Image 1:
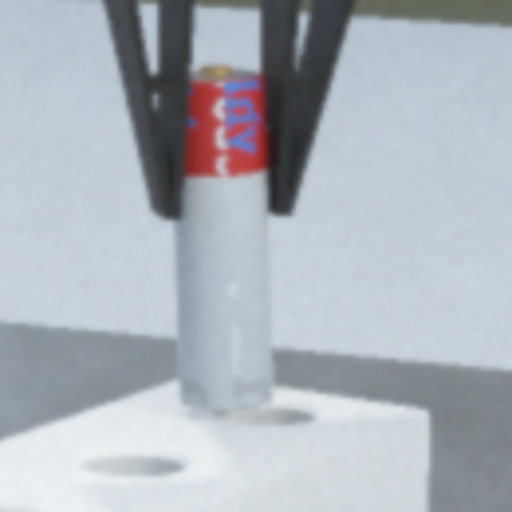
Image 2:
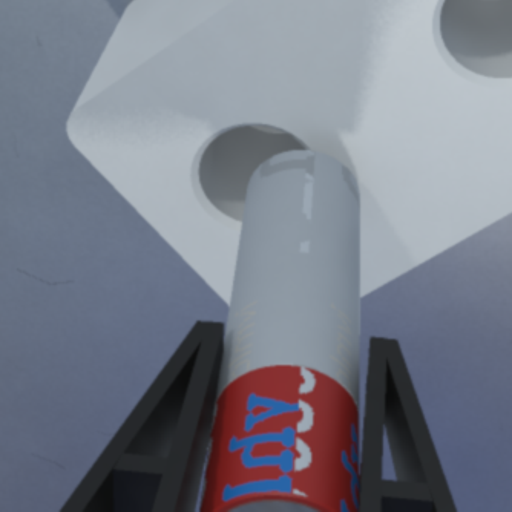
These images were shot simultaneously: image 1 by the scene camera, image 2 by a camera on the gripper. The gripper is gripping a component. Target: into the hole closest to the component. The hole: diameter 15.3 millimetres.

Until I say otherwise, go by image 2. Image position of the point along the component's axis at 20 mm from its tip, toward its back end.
[295, 307]
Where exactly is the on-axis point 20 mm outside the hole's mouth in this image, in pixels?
[234, 283]
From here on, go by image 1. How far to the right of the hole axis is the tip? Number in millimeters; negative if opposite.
-5.9
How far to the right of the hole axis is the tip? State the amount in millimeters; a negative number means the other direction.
-5.9
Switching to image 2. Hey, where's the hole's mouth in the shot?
[256, 180]
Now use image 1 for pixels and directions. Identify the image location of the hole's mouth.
[265, 412]
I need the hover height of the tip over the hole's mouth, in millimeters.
2.0
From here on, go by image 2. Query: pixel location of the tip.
[303, 195]
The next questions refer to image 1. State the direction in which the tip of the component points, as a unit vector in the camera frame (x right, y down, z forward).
[0.04, 1.00, 0.05]
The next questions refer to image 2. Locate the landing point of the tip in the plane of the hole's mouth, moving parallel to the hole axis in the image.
[304, 185]
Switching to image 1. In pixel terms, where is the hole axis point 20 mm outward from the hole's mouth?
[268, 282]
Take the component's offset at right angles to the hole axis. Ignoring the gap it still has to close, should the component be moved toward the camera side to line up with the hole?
No
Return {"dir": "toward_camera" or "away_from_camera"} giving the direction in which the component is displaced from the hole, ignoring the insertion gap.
{"dir": "toward_camera"}
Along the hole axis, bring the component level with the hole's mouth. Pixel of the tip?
[226, 414]
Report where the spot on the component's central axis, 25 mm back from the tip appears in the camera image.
[221, 238]
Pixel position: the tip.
[227, 401]
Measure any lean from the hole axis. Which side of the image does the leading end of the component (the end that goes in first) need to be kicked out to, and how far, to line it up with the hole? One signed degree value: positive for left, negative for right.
3°
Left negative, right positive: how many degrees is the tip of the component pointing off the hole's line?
3°
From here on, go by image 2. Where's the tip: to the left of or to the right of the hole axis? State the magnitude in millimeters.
6.2 mm right
